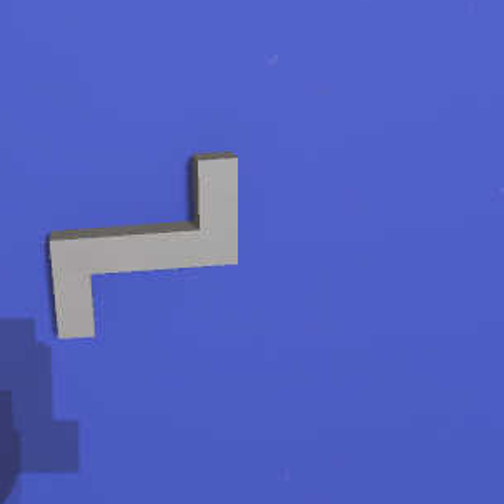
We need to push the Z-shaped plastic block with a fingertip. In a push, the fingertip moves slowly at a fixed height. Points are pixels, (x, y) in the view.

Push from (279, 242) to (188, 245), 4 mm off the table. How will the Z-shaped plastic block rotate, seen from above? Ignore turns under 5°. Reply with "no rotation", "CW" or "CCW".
no rotation
